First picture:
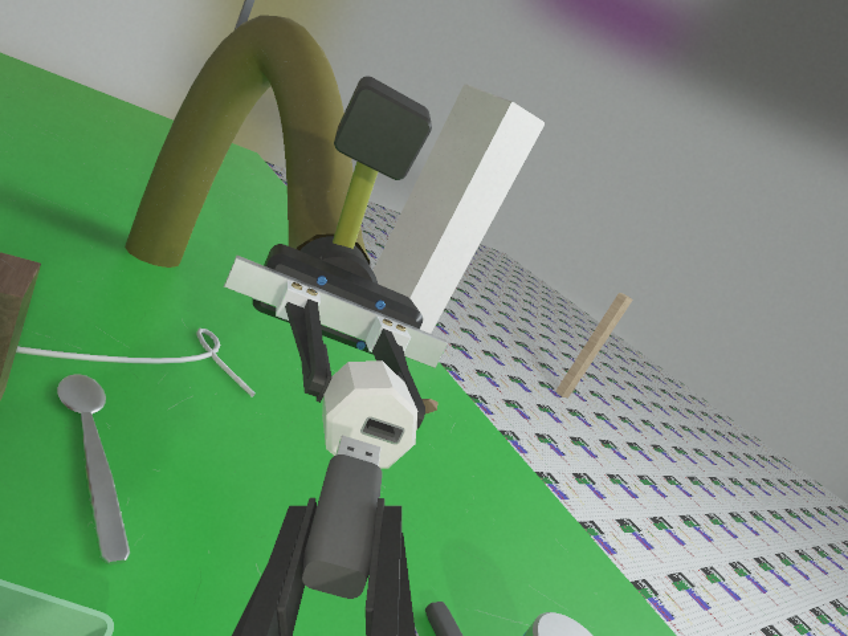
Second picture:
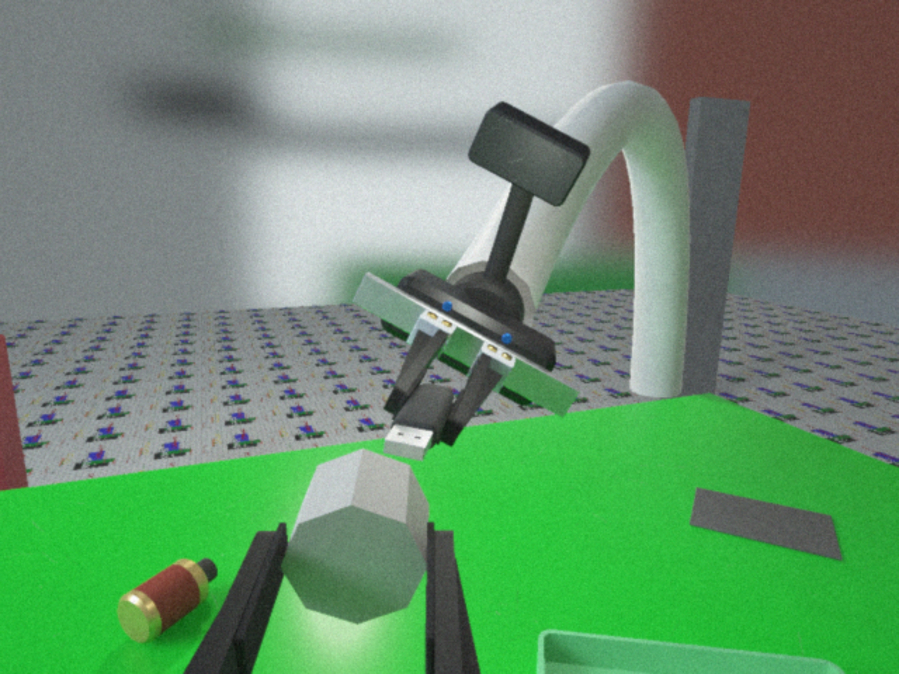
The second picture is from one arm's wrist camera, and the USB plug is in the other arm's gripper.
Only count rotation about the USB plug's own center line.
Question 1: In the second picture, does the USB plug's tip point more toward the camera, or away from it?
Toward

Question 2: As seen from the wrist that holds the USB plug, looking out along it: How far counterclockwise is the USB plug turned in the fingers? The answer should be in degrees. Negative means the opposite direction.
-19.1
